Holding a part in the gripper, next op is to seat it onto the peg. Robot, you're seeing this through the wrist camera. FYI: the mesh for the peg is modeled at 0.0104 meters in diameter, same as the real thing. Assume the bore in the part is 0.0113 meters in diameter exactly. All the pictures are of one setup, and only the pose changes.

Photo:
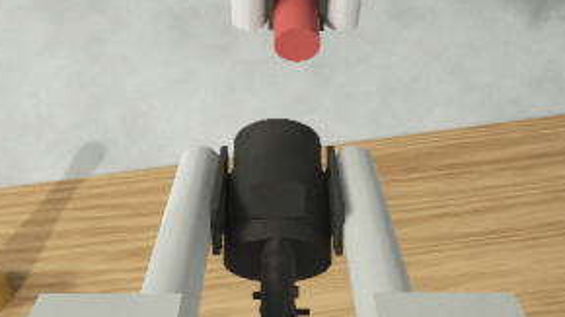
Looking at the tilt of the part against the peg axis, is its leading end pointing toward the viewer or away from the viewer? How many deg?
toward, 2°

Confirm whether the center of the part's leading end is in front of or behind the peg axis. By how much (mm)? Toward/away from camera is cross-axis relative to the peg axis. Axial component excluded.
behind, 3 mm
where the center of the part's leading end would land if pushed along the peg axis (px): (277, 54)
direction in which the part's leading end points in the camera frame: [-0.01, -0.85, 0.53]

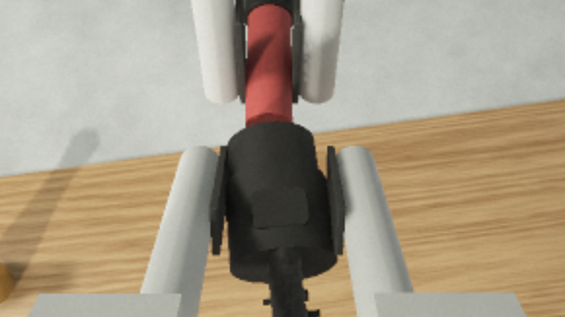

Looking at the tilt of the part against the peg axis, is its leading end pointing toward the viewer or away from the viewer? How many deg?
0°

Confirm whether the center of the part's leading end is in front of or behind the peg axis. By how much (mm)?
in front, 6 mm
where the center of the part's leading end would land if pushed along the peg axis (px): (270, 110)
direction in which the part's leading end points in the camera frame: [-0.10, -0.88, 0.46]

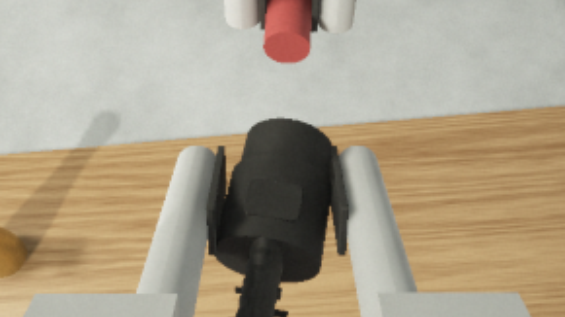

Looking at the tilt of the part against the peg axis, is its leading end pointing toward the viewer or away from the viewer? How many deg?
away, 1°

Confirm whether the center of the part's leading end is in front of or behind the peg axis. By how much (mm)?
behind, 2 mm
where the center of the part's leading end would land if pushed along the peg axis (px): (295, 54)
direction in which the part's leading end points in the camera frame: [0.17, -0.84, 0.51]

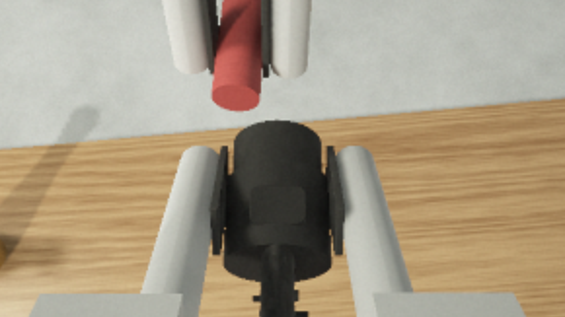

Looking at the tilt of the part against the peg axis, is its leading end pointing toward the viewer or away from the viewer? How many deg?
away, 3°

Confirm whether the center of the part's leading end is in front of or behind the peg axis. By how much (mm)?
in front, 1 mm
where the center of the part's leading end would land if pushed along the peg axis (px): (280, 99)
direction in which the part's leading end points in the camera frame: [0.00, -0.87, 0.49]

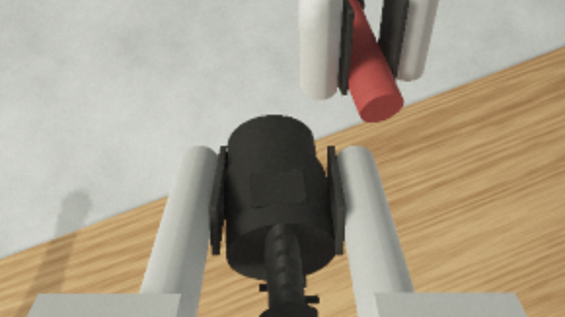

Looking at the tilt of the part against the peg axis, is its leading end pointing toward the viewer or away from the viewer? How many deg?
away, 10°

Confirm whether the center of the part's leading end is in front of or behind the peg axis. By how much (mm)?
in front, 13 mm
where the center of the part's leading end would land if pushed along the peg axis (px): (263, 119)
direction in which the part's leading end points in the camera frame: [-0.09, -0.79, 0.61]

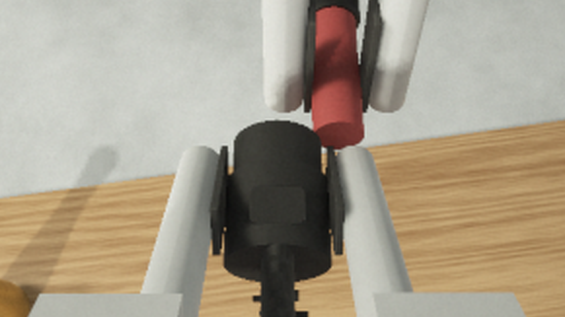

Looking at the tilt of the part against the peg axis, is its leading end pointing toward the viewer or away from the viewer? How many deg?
0°

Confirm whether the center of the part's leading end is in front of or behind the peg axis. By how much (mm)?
behind, 2 mm
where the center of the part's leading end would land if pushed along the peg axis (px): (277, 143)
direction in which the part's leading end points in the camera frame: [-0.01, -0.87, 0.49]

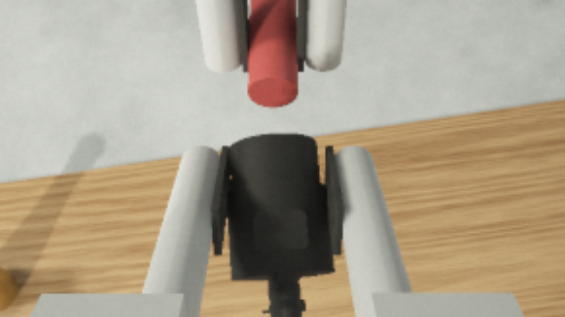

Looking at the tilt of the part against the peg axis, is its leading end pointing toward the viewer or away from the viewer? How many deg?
toward, 16°

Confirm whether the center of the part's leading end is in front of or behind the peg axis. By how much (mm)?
behind, 3 mm
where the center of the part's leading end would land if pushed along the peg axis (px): (272, 101)
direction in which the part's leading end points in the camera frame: [-0.08, -0.97, 0.22]

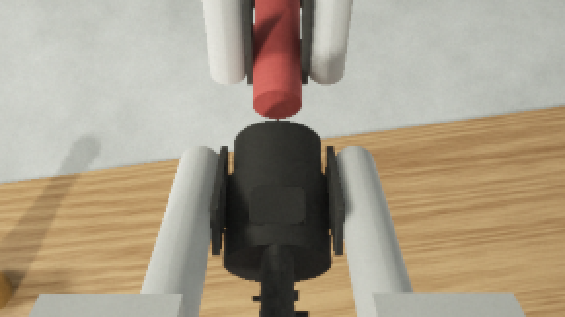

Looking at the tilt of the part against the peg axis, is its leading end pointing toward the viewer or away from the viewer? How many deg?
0°

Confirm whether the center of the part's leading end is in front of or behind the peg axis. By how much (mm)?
0 mm
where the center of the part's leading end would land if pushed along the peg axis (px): (277, 105)
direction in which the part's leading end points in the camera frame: [0.00, -0.87, 0.49]
